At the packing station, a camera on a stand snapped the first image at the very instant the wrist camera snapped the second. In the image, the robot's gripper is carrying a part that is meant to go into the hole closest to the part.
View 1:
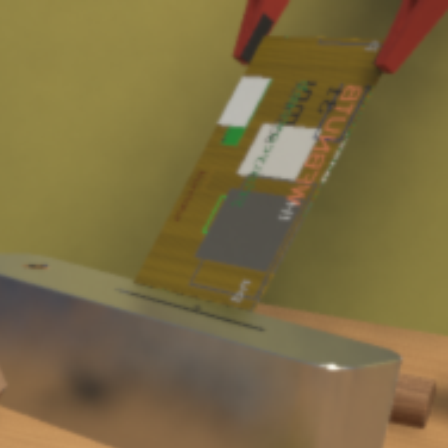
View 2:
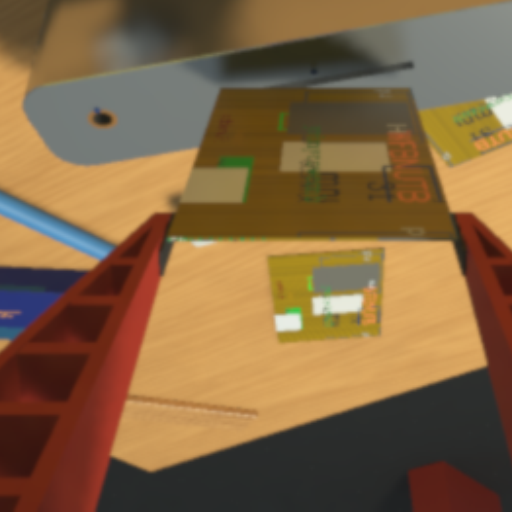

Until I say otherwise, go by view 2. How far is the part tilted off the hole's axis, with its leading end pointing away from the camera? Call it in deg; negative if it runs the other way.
29
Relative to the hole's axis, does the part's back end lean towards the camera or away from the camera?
Towards
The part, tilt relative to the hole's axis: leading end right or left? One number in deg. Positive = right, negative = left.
2
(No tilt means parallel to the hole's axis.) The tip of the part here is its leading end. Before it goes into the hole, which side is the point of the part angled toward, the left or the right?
It's angled toward the right.
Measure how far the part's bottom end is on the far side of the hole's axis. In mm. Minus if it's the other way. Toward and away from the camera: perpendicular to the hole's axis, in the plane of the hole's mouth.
-1
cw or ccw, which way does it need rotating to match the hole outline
ccw
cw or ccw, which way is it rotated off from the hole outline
cw
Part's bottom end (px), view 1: (190, 296)
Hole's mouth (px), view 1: (188, 309)
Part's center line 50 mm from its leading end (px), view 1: (270, 147)
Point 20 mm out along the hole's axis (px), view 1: (198, 242)
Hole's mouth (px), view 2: (316, 81)
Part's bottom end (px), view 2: (315, 89)
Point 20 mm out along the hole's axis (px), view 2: (321, 135)
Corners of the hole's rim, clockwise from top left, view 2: (220, 94), (413, 60), (414, 68), (223, 101)
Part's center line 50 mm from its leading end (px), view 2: (314, 160)
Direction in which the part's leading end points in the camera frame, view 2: [0.00, -0.28, 0.96]
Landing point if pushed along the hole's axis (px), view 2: (314, 79)
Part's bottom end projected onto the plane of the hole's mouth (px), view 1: (188, 308)
